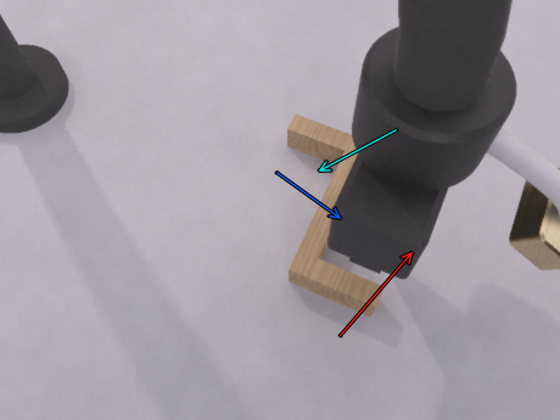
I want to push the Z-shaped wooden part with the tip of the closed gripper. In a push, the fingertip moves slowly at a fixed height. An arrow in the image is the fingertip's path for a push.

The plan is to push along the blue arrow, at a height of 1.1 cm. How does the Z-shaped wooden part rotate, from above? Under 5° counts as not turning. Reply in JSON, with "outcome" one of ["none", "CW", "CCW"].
{"outcome": "none"}
